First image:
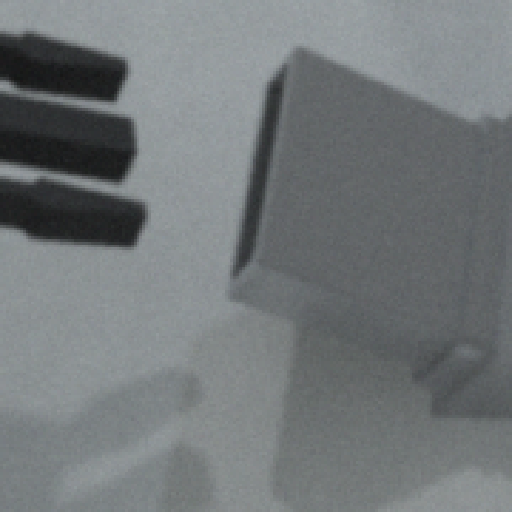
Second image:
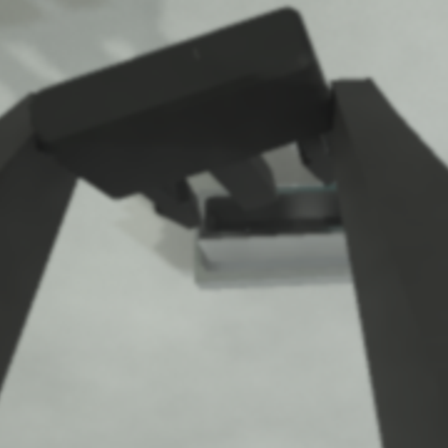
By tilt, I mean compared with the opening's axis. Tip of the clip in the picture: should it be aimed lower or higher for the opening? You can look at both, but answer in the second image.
higher
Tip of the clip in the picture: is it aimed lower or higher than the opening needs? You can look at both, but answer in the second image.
lower
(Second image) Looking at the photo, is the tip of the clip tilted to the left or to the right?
To the right.
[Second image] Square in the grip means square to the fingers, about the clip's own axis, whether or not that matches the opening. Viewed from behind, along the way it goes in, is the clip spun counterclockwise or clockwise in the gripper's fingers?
counterclockwise
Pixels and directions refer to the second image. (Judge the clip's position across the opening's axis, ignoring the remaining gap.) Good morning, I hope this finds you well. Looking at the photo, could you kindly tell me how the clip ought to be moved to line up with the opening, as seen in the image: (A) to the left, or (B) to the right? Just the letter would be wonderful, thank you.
B
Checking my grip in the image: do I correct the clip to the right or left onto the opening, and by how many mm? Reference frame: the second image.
Right, 5.2 mm
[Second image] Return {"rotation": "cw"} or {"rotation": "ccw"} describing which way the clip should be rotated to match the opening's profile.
{"rotation": "cw"}
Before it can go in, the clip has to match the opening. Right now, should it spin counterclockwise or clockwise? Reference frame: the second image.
clockwise
